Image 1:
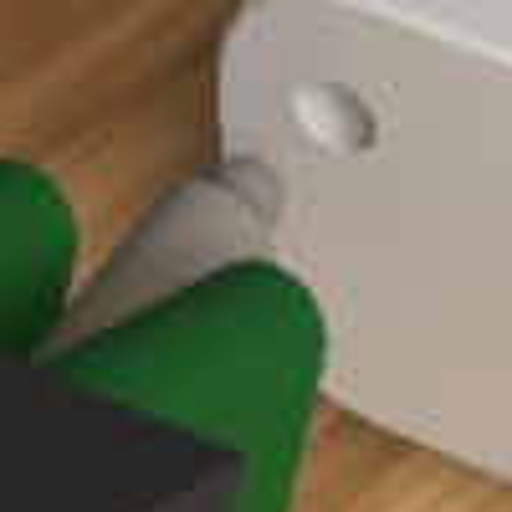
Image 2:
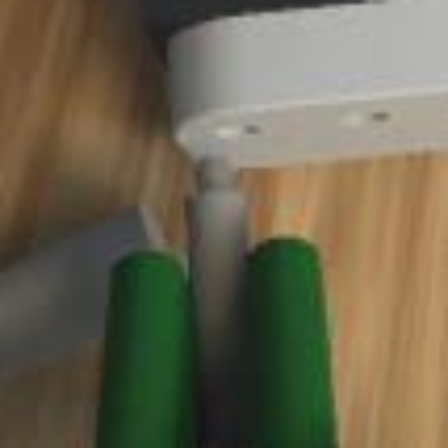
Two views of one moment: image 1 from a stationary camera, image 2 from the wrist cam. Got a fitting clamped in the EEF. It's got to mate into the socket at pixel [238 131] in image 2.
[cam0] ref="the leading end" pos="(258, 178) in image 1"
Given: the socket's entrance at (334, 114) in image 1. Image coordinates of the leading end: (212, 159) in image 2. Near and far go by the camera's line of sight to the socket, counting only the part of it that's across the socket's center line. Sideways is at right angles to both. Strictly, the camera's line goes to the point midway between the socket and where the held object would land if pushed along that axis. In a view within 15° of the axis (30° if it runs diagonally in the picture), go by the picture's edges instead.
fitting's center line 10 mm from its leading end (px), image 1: (174, 282)
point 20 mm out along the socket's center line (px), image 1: (164, 330)
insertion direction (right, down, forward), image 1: [0.45, -0.57, 0.69]
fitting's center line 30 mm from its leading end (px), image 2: (227, 393)
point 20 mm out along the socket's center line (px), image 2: (249, 288)
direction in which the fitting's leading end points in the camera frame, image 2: [-0.10, -0.93, 0.34]
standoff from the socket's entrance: 2.1 mm
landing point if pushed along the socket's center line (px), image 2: (211, 144)
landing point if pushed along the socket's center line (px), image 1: (275, 156)

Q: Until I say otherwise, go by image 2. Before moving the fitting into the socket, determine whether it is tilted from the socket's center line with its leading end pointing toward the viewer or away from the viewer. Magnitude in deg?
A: away, 1°

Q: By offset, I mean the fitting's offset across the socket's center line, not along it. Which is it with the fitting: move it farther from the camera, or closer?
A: Move it closer to the camera, 6.3 mm.

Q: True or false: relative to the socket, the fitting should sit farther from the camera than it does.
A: False

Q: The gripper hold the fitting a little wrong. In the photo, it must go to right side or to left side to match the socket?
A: Right side

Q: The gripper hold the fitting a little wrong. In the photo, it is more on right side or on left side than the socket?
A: Left side

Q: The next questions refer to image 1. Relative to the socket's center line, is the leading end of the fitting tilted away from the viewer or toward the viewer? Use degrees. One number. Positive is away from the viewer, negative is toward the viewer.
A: 1
